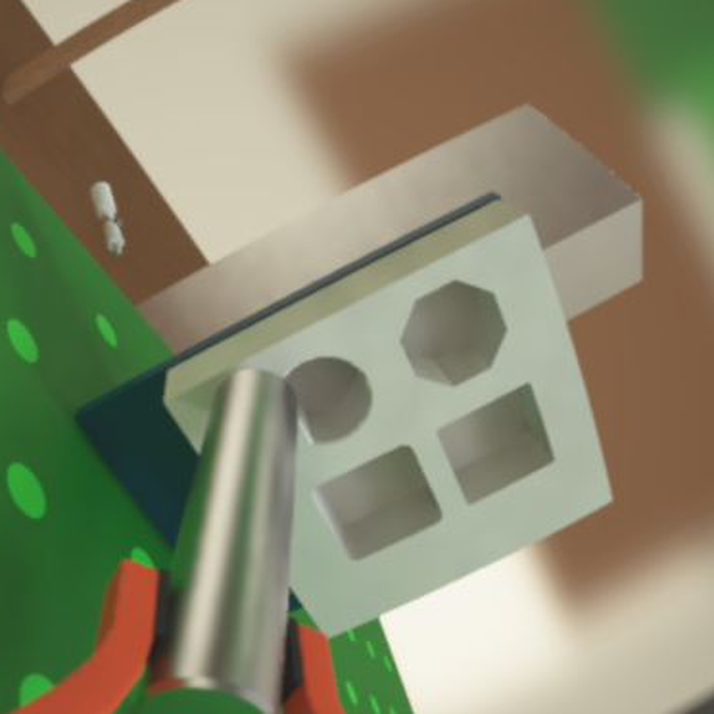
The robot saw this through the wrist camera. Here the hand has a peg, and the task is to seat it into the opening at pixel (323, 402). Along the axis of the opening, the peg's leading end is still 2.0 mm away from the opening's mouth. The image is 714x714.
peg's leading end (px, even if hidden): (256, 404)
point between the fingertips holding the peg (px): (220, 607)
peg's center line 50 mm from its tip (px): (237, 526)
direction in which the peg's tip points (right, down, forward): [0.12, -0.51, 0.85]
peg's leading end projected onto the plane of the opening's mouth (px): (255, 401)
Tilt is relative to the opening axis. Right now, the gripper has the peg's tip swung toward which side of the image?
Right
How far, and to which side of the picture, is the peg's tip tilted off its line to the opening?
9° to the right
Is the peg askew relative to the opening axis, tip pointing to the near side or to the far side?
near side
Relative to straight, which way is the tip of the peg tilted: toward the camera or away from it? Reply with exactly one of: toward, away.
toward
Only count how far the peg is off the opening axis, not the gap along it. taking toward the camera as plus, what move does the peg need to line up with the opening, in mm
-5 mm
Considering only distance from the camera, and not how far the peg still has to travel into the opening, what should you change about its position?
Move it farther from the camera
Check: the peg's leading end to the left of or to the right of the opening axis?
left
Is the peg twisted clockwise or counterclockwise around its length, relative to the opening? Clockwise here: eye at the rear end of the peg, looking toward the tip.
counterclockwise
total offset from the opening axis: 19 mm
